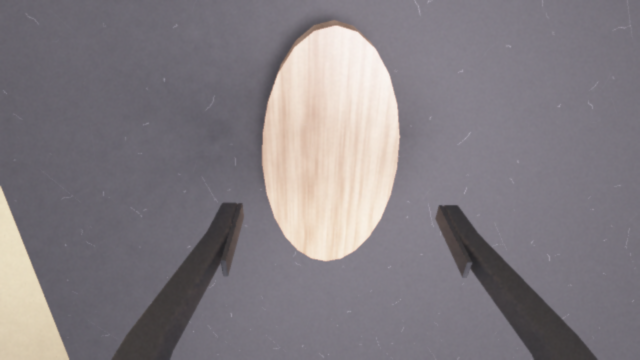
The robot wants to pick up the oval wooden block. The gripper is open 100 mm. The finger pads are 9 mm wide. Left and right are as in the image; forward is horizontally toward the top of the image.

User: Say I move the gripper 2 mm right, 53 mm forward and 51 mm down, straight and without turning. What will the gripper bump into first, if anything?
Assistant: Nothing
